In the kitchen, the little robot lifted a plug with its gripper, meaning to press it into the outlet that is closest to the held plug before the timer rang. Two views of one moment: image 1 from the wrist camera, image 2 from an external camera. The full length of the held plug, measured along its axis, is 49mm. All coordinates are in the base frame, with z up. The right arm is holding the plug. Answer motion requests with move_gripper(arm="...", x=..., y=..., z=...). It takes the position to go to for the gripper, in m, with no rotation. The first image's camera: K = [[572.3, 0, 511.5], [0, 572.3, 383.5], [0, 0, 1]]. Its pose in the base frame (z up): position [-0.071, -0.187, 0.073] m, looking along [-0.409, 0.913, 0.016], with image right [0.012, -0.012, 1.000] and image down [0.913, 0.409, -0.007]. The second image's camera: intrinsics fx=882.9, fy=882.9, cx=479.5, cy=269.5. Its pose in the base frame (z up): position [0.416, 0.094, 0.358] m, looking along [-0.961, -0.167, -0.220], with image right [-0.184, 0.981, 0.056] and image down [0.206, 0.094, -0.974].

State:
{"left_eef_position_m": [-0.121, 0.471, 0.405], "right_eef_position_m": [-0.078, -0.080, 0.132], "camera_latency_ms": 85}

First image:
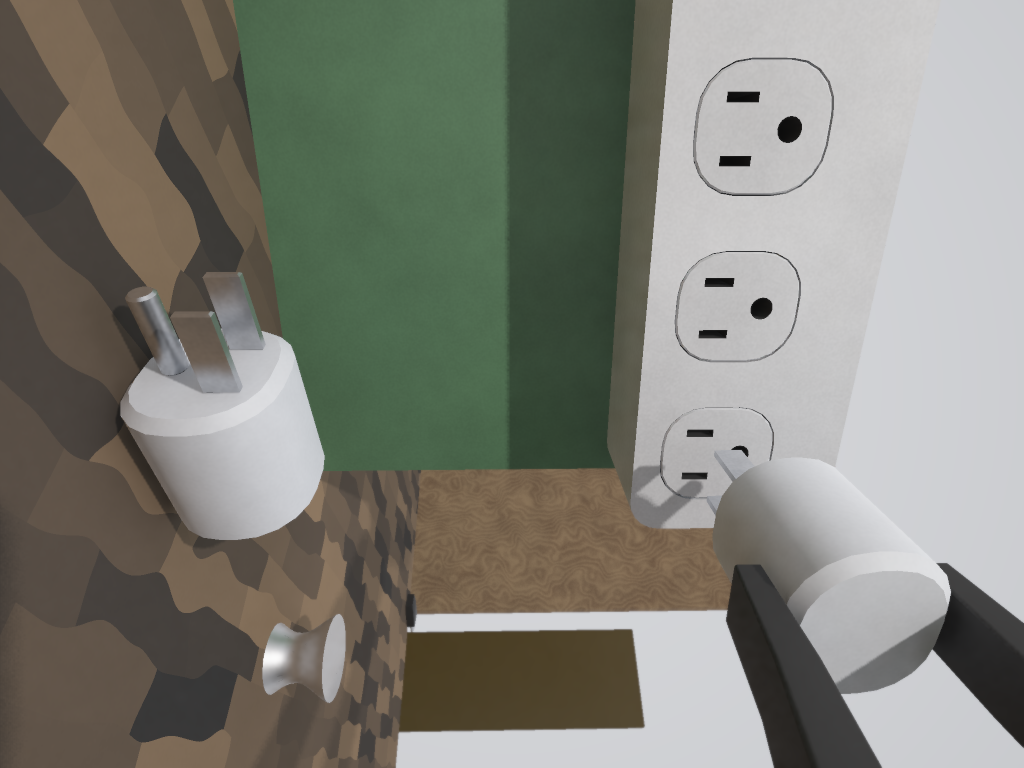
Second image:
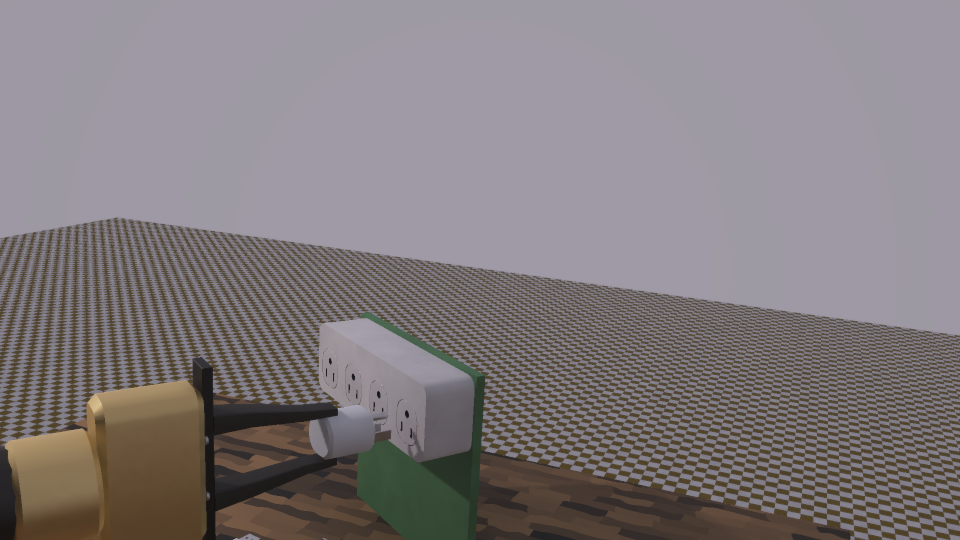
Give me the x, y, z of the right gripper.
[-0.078, -0.080, 0.132]
